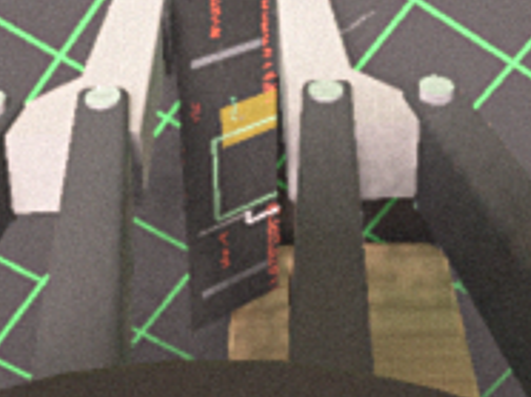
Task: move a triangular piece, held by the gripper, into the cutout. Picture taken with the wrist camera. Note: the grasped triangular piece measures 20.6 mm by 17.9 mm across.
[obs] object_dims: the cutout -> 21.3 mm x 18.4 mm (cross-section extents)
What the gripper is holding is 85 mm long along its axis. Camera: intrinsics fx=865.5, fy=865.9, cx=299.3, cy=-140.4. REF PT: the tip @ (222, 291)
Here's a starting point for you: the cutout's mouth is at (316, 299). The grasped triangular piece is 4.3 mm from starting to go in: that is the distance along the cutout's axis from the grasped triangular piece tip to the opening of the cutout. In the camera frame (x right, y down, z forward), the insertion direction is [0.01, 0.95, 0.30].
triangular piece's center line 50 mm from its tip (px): (213, 84)
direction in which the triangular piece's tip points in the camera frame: [0.01, 0.95, 0.30]
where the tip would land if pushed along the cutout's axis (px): (223, 307)
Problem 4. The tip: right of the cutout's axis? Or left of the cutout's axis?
left
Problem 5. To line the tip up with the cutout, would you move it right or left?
right
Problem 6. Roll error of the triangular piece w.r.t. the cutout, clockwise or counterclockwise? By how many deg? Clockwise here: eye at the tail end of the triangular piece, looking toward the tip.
counterclockwise, 3°
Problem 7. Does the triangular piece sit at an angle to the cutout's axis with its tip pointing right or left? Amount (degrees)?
0°
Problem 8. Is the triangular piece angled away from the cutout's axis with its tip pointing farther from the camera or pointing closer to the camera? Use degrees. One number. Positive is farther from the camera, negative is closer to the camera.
0
